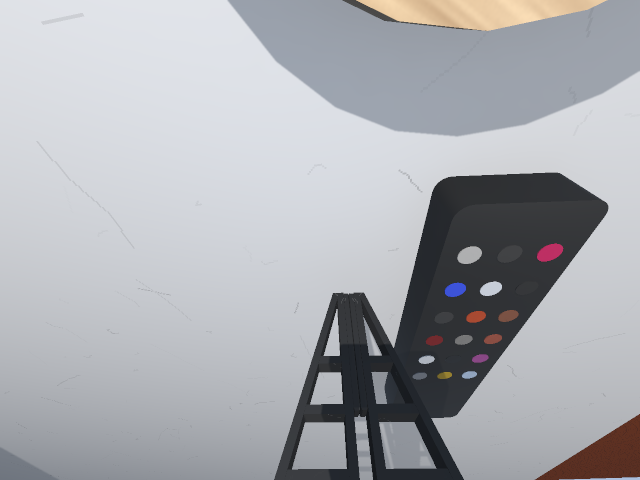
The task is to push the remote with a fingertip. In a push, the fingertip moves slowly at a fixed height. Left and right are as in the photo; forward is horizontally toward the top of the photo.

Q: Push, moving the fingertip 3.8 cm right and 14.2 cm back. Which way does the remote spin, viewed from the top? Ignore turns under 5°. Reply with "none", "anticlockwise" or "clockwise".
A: none

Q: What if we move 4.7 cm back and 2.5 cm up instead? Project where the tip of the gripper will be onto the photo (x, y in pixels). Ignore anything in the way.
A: (345, 411)

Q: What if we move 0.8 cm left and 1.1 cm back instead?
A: (326, 313)

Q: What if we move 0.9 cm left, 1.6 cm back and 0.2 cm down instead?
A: (323, 318)

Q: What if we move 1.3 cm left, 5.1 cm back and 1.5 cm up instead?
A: (317, 392)
